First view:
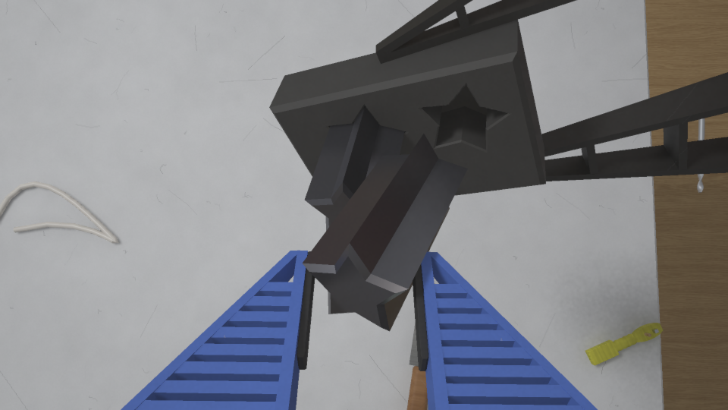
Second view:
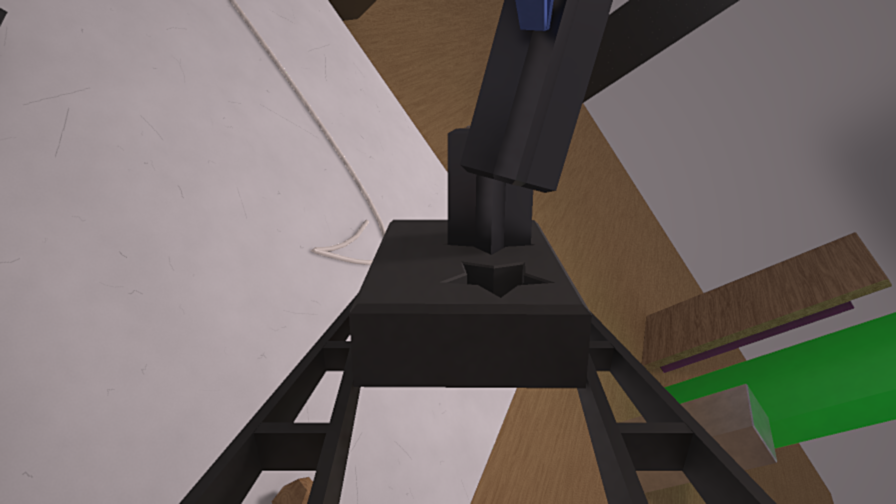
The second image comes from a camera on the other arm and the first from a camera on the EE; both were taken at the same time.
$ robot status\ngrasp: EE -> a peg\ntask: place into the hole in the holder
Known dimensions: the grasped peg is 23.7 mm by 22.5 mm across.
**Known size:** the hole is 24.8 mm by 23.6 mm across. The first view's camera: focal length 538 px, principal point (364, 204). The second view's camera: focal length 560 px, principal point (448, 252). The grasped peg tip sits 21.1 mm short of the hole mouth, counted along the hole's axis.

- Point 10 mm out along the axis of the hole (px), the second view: (497, 235)
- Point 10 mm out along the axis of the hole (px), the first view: (460, 145)
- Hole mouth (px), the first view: (462, 122)
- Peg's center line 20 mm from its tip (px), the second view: (527, 99)
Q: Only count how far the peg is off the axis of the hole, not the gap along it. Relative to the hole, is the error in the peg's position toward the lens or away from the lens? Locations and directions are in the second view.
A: Away from the lens
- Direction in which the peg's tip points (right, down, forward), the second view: [-0.26, 0.95, 0.16]
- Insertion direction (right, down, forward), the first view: [0.19, -0.74, 0.65]
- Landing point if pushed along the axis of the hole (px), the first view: (433, 122)
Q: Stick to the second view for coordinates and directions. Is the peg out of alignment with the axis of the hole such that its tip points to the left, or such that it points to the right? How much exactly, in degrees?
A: 14.1° left
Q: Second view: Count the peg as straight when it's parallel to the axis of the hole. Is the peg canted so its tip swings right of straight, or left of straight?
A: Left
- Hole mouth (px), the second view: (496, 276)
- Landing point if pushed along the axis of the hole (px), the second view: (501, 265)
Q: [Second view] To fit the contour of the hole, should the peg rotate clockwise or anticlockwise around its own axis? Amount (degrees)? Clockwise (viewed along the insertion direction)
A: 3.7° clockwise
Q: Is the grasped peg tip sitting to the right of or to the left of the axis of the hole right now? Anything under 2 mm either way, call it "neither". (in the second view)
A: neither
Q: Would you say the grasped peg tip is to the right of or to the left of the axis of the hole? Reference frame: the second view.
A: Right
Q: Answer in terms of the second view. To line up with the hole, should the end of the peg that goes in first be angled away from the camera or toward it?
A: away
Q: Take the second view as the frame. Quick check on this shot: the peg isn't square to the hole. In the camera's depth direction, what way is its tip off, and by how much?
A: Toward the camera, 9.0°
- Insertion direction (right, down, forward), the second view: [0.00, 0.96, 0.29]
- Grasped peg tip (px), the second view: (504, 181)
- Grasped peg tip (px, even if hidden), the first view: (425, 171)
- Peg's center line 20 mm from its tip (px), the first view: (400, 213)
